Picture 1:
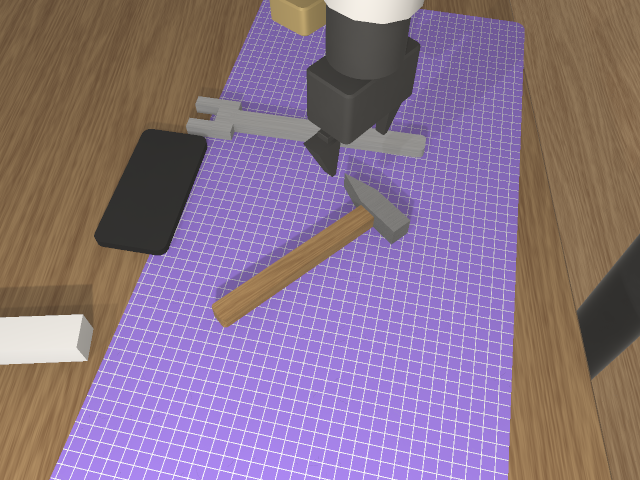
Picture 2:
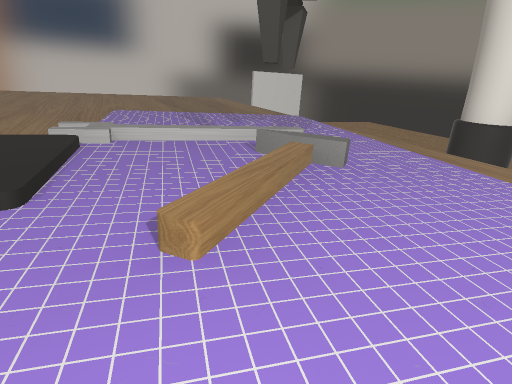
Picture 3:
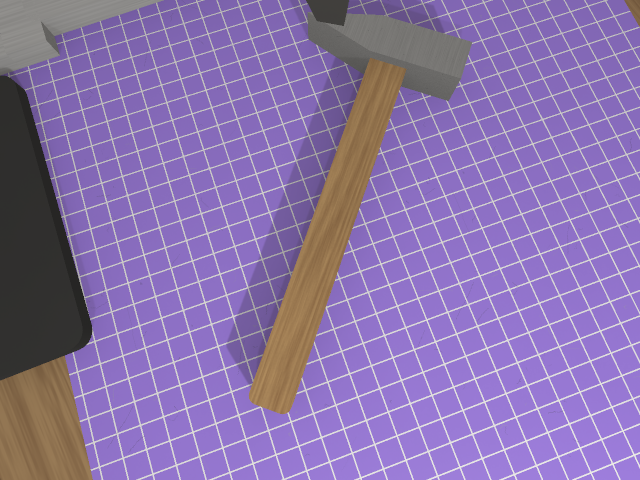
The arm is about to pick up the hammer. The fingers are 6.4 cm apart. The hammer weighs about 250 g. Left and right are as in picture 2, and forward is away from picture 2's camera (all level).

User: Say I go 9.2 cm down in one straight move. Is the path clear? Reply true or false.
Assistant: false
